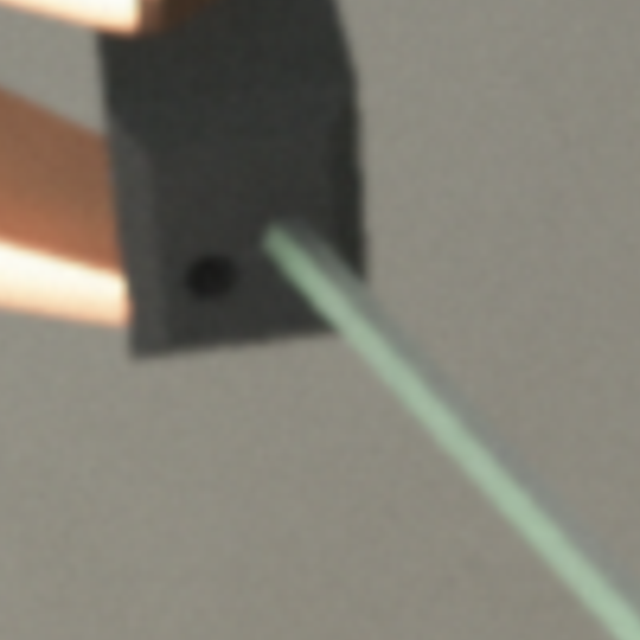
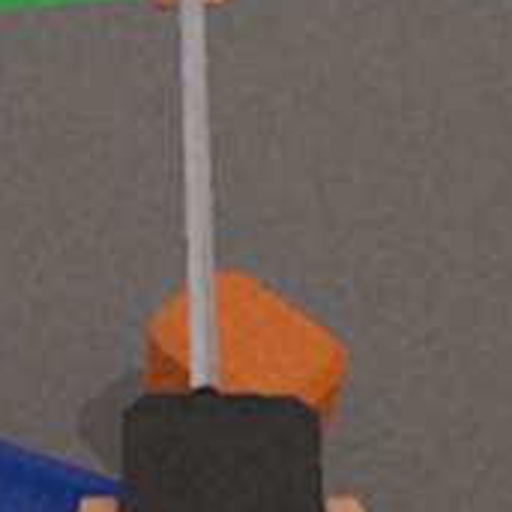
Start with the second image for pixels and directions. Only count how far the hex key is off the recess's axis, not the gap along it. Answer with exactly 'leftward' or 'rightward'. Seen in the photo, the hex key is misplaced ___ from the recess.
leftward
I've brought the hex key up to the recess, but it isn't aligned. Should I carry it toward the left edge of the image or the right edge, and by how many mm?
The right edge, 3.7 mm
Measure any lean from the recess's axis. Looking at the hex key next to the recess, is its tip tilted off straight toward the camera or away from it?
Its tip is tilted off toward the camera.
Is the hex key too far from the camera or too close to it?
Too far from the camera, by 4.5 mm.
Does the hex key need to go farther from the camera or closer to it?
Closer to the camera, by 4.5 mm.
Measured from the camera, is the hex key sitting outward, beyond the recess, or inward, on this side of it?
Outward
